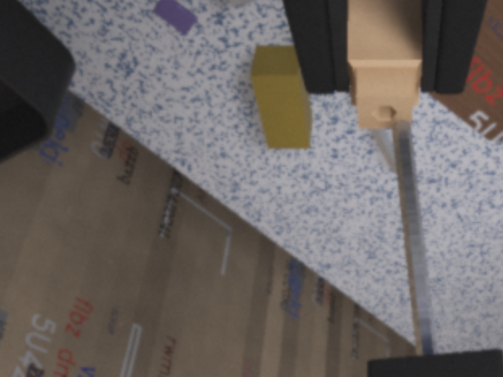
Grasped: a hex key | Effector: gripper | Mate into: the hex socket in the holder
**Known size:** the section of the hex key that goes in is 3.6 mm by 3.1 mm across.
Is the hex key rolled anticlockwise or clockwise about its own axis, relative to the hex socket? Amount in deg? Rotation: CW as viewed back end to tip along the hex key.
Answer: Can't tell exactly from this view: somewhere between 12° clockwise and 19° anticlockwise. I'd look again from closer, or from another side.

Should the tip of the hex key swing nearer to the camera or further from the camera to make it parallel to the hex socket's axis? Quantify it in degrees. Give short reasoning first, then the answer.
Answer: If it were straight, the hex key would be seen about 56° from end-on
It's seen about 57° from end-on
Its back end leans 57 - 56 = 1° further from the camera, so its tip points nearer to the camera
Final answer: Further, 1°

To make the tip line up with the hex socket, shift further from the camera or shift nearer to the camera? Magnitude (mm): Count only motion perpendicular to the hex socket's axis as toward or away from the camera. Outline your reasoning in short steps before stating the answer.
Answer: Tip at (401, 124), hex socket at (384, 113)
Gap along the axis ≈ 1.0 mm
Pushed straight in, it lands at (401, 119)
Its miss has a component of 6.4 px further from the camera
Scale that way ≈ 3.41 px/mm
Offset = 6.4 / 3.41 = 1.9 mm
Final answer: Nearer, 1.9 mm

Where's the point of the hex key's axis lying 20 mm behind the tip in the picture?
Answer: (412, 226)

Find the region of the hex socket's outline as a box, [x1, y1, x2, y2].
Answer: [373, 106, 396, 119]

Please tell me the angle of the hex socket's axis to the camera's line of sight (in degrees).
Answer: 55°

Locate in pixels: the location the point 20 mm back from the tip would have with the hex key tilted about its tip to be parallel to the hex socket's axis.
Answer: (401, 225)

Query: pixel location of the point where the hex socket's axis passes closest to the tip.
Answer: (384, 118)
